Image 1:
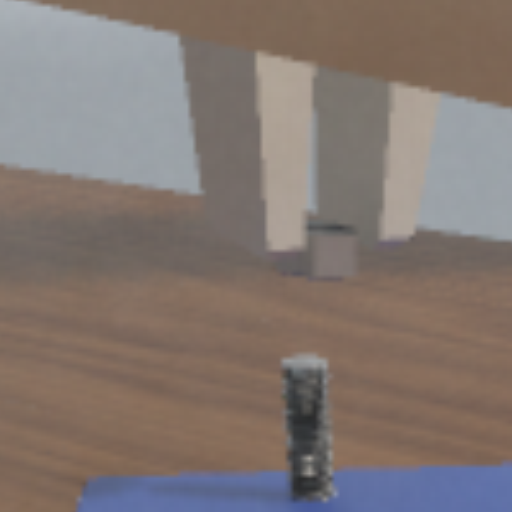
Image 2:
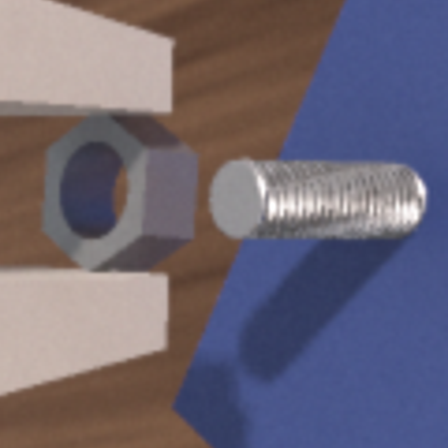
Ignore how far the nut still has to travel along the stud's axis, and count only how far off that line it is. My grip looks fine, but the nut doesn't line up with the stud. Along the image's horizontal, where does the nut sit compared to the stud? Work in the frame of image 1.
To the right of it.

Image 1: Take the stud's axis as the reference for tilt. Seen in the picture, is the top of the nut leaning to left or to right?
right

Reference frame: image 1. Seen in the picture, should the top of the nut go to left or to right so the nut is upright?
left

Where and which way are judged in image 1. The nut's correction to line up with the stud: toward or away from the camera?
Away
